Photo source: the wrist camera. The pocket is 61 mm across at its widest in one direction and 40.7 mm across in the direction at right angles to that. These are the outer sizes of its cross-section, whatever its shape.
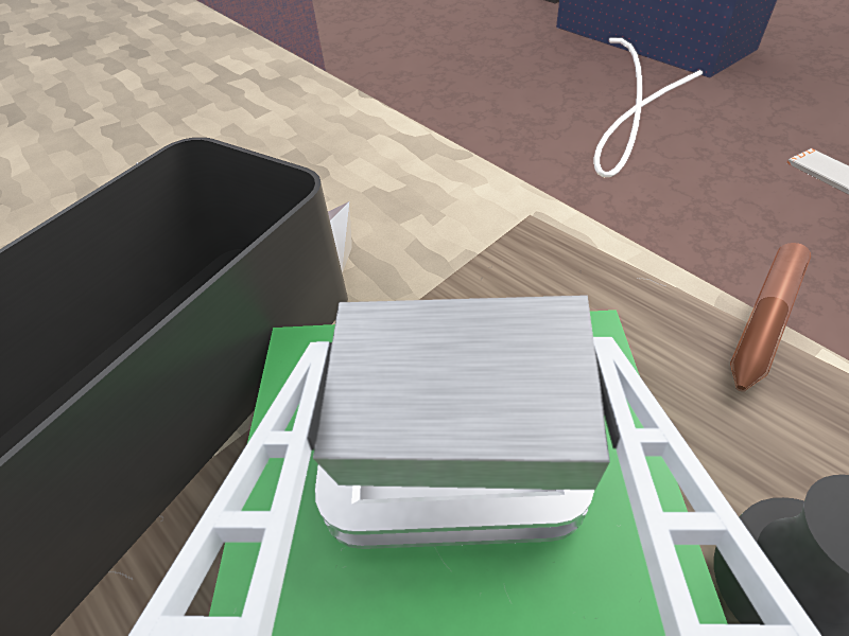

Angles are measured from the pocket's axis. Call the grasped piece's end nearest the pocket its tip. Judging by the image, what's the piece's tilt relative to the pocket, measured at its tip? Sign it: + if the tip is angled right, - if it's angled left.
4°

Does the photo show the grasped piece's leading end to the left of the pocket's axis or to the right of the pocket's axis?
Right

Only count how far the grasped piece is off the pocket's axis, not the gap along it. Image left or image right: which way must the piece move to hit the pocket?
Image left

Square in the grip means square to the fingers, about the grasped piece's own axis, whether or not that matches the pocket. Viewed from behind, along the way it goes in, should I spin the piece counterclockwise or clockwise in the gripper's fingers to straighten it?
counterclockwise

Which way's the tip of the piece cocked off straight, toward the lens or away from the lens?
Away

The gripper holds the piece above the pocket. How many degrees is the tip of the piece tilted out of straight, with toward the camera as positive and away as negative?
-9°

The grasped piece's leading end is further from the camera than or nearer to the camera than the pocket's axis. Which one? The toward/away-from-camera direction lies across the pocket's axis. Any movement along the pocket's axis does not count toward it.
Nearer

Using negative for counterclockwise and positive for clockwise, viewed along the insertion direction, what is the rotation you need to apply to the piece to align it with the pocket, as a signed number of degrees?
-5°

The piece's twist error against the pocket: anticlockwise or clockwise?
The twist error is clockwise.

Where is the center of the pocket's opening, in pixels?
(453, 434)

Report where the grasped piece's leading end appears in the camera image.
(463, 409)

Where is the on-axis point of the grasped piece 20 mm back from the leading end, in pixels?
(458, 373)

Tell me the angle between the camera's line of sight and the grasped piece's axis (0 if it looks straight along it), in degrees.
23 deg

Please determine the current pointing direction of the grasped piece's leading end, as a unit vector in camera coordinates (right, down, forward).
[0.13, 0.54, 0.83]

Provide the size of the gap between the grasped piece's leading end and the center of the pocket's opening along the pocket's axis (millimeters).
42.6 mm

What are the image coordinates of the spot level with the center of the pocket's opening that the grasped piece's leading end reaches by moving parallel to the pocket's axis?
(463, 483)
